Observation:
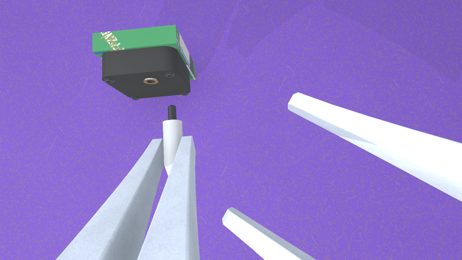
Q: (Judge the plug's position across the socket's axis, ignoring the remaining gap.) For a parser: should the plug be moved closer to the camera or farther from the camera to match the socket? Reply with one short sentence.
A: It should be moved farther from the camera.
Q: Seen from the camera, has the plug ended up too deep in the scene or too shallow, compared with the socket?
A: Too shallow
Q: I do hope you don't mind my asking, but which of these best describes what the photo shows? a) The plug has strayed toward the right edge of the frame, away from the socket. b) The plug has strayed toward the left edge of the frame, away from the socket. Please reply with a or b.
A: a
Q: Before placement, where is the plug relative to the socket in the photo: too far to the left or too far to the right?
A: It's too far to the right.
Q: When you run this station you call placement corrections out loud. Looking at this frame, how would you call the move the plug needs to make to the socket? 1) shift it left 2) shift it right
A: 1
